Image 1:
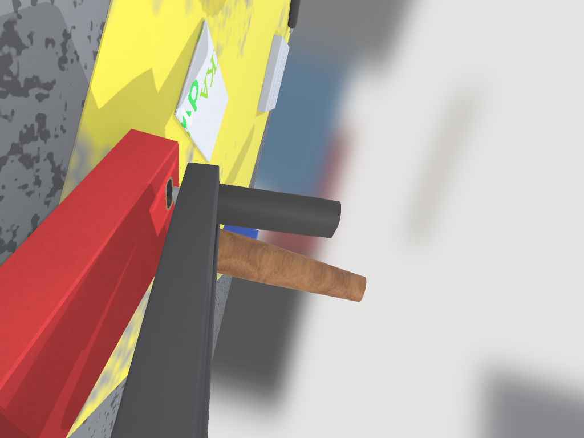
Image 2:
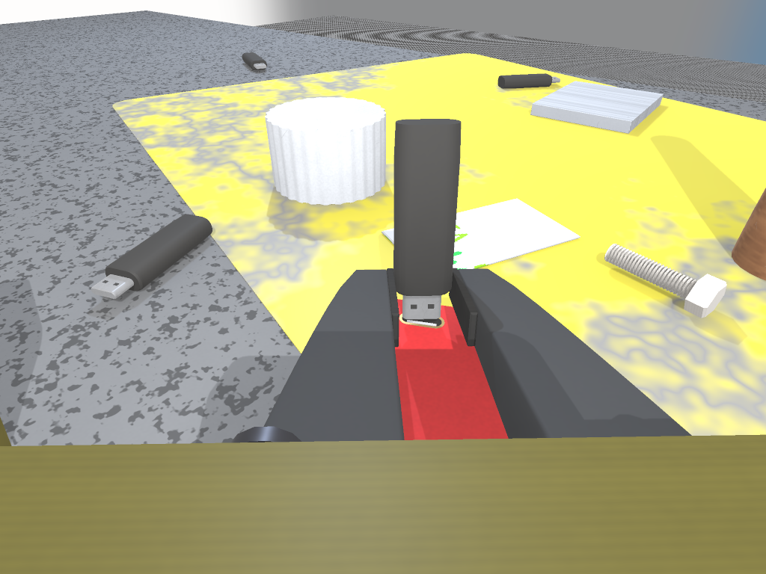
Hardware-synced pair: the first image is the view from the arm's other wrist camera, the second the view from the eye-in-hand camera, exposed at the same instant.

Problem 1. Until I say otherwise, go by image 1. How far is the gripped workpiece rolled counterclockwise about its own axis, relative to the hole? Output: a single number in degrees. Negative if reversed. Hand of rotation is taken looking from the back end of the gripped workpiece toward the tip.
+14.2
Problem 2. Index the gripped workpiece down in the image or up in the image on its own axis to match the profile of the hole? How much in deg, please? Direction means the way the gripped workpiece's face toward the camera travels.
14.2° up
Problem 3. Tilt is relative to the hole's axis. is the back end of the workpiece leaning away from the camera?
yes
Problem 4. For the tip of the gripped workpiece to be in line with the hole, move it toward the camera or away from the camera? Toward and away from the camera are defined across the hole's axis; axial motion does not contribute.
Away
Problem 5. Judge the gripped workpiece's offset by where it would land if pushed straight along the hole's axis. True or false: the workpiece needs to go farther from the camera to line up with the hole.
True
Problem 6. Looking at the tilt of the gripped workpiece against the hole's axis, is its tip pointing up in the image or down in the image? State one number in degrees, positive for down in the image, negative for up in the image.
+7.7
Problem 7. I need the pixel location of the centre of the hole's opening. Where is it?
(169, 194)
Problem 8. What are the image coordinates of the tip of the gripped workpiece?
(174, 198)
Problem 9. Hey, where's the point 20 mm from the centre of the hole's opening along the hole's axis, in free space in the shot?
(247, 215)
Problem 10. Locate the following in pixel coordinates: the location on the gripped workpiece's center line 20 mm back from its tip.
(255, 209)
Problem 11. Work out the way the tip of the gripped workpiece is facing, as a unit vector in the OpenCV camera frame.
[-0.99, -0.13, -0.10]
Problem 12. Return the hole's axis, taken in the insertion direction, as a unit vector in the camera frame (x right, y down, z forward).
[-0.96, -0.27, -0.03]
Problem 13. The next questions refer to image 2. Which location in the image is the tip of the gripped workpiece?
(421, 317)
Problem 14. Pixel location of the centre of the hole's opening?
(421, 320)
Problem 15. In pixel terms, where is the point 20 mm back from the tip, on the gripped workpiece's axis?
(424, 230)
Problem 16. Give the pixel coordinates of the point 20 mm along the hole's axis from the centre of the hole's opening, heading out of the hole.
(426, 241)
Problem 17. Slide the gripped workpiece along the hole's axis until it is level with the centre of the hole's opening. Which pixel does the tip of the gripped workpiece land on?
(421, 322)
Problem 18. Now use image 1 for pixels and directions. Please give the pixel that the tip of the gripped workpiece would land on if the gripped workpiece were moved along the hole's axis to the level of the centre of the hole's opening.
(167, 196)
